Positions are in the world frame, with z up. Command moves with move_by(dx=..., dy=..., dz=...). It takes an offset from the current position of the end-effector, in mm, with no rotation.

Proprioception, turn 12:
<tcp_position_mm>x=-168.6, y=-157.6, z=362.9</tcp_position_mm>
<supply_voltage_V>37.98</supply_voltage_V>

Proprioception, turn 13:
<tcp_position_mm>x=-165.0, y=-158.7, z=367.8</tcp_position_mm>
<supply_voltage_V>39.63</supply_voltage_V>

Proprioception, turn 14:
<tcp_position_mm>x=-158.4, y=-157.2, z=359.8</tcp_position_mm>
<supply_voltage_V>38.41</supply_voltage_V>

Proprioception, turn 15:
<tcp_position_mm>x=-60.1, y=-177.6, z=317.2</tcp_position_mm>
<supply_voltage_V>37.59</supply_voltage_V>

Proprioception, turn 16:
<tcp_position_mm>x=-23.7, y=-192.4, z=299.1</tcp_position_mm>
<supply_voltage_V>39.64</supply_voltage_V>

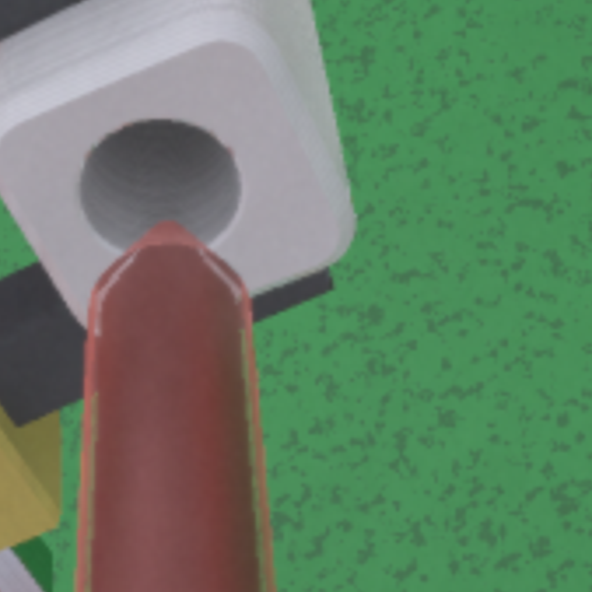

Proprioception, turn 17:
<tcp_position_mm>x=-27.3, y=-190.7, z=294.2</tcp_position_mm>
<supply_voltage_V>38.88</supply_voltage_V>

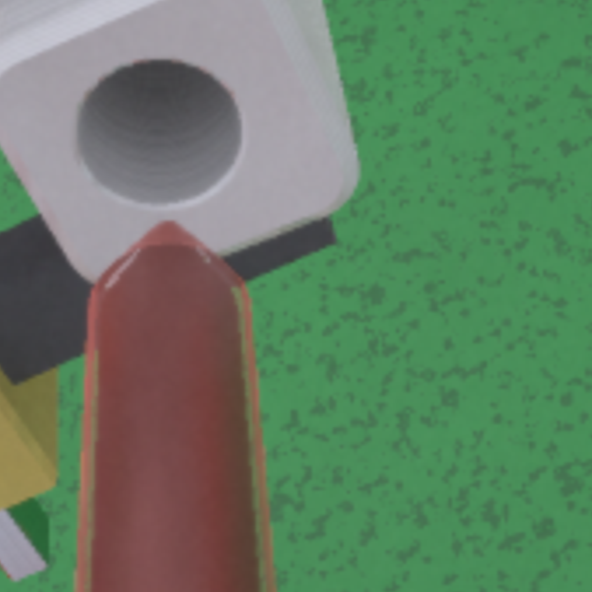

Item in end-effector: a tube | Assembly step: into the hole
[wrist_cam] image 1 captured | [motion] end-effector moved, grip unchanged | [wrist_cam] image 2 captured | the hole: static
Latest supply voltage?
38.88 V
